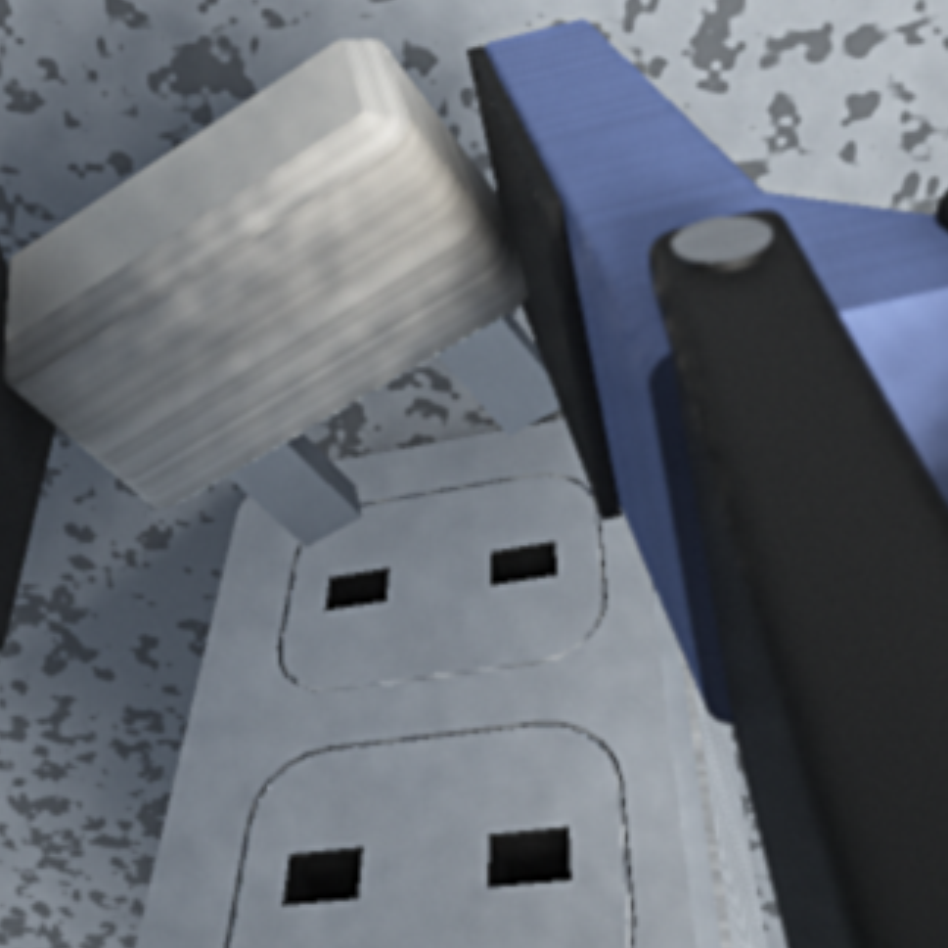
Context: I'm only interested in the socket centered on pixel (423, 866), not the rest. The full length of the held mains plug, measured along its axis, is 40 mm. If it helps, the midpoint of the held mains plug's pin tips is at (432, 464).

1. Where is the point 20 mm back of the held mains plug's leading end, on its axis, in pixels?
(313, 338)
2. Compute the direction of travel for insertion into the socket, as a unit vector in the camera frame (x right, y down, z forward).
[0.34, 0.83, 0.43]
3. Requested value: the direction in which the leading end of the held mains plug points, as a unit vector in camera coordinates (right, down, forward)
[0.57, 0.63, 0.53]
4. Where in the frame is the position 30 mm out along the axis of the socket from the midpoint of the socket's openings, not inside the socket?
(330, 663)
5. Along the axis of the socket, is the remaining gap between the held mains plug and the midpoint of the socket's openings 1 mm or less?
no
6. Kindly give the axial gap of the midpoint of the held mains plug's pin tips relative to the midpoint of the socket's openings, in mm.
43.8
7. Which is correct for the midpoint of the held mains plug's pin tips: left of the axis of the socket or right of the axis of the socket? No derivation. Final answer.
right
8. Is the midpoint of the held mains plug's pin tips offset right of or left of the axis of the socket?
right
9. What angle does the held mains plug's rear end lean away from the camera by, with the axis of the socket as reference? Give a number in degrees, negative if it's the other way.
-8
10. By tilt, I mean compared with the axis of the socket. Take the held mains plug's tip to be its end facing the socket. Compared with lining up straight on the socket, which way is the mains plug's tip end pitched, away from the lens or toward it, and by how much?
Away from the lens, 8°
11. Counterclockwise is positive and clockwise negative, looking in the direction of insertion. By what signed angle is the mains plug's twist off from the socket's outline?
+10°
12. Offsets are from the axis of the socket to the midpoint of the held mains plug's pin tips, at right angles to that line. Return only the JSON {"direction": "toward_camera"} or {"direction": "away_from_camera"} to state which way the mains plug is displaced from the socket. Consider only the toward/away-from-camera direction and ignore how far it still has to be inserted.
{"direction": "away_from_camera"}
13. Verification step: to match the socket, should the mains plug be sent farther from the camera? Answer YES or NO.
NO
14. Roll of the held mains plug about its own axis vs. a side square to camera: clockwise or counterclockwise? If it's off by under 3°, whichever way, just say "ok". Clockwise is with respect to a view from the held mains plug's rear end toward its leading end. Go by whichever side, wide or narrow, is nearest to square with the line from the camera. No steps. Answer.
clockwise
